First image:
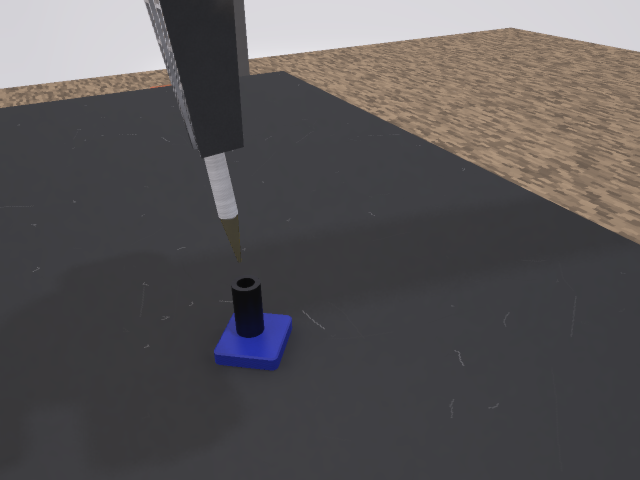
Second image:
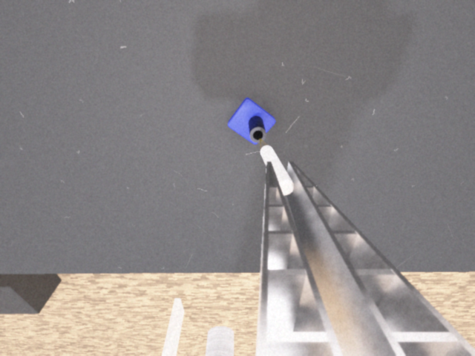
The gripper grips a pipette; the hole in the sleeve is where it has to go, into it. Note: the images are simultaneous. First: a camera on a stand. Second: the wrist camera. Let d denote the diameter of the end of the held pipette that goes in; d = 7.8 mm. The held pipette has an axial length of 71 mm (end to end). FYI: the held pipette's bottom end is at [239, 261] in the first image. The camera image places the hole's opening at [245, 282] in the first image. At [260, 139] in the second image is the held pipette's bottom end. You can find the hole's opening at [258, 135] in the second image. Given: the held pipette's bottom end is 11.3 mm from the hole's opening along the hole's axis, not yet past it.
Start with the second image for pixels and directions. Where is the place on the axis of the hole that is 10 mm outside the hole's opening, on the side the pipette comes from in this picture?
[259, 140]
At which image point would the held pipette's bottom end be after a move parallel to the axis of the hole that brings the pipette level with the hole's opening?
[259, 133]
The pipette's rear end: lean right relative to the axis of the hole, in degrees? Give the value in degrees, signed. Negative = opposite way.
6
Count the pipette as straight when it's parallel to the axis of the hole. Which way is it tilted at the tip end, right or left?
left
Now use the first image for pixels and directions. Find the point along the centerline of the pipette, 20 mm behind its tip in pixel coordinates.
[230, 221]
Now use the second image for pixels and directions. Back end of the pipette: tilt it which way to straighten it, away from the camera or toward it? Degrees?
Away from the camera, 4°
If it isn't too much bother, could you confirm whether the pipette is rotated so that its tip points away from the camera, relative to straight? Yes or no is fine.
Yes
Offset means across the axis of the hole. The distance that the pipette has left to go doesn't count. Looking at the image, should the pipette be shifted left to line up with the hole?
Yes
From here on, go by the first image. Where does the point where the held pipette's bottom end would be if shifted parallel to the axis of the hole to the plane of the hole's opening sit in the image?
[241, 282]
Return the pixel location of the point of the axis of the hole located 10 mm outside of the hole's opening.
[243, 264]
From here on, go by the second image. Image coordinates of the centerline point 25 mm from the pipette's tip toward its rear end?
[267, 152]
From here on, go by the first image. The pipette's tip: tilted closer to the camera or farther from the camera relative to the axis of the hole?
closer
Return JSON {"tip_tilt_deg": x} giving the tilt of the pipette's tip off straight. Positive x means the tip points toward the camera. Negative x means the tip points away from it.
{"tip_tilt_deg": 3}
